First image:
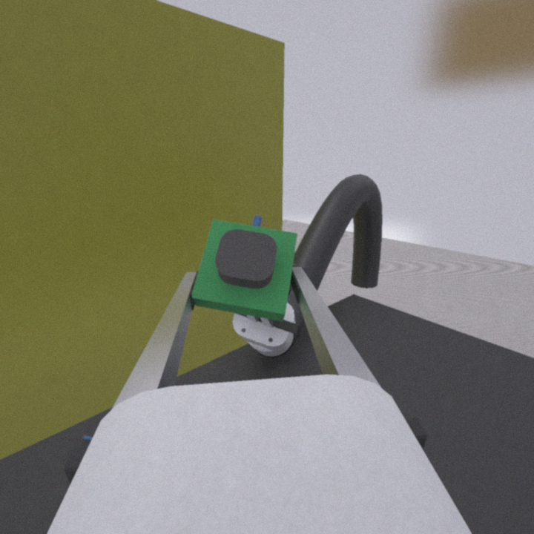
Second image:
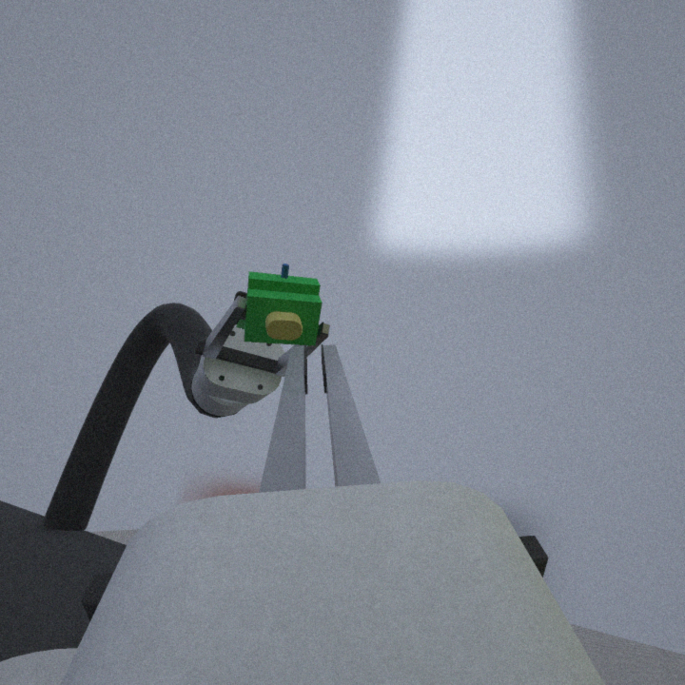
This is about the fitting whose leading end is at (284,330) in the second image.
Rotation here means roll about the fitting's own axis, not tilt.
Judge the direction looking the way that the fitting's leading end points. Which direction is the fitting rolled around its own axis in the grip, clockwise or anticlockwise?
clockwise

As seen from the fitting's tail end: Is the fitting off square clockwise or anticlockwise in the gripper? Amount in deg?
14° clockwise

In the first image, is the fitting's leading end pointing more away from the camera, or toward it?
away

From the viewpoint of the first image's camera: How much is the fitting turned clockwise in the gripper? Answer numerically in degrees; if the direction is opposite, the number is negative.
14
